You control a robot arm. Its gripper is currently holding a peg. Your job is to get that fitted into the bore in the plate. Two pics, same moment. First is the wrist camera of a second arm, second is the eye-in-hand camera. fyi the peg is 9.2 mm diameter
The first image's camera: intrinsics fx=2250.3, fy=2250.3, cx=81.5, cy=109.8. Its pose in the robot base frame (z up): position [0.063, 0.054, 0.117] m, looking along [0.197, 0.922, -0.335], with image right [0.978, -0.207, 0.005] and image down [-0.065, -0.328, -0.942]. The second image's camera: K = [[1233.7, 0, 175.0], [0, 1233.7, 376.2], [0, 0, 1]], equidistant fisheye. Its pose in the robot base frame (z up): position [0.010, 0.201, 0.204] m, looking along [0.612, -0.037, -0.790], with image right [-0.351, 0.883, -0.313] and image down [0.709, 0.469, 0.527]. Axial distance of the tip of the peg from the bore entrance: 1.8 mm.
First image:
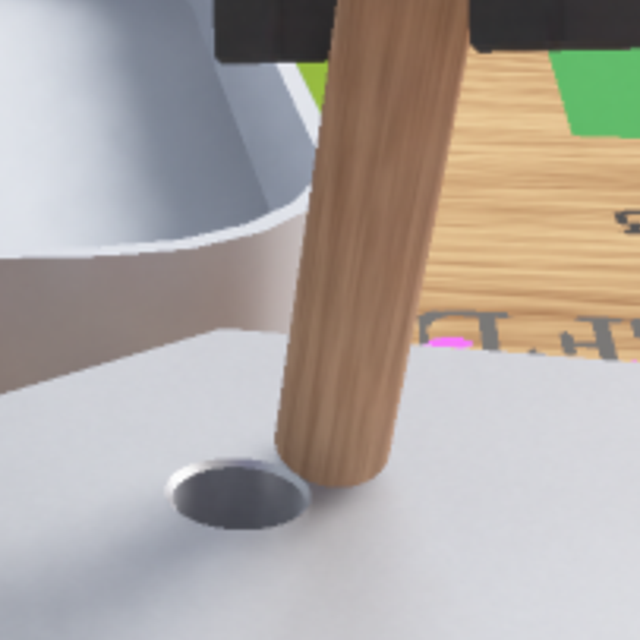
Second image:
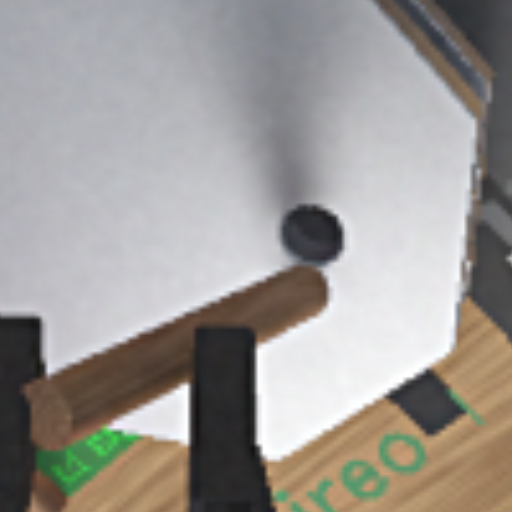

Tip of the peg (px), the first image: [332, 442]
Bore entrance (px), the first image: [238, 493]
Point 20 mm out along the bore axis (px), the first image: [245, 254]
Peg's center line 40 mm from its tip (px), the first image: [399, 48]
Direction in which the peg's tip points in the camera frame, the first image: [-0.04, 0.76, 0.65]
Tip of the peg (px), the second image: [305, 290]
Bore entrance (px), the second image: [312, 236]
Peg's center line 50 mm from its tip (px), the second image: [111, 384]
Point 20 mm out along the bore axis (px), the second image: [281, 294]
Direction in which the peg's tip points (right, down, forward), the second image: [0.59, -0.30, 0.75]
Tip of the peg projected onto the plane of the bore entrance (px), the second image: [307, 285]
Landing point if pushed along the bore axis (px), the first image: [331, 462]

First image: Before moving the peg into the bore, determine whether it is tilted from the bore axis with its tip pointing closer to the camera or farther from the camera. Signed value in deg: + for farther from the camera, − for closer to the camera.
20.4

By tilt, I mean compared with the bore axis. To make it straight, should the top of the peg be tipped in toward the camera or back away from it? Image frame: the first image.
It should be tipped 20.4 degrees back away from the camera.

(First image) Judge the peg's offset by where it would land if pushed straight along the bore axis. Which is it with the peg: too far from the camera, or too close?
Too far from the camera, 6 mm.

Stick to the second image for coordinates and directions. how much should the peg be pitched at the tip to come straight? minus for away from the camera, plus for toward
+2.9°
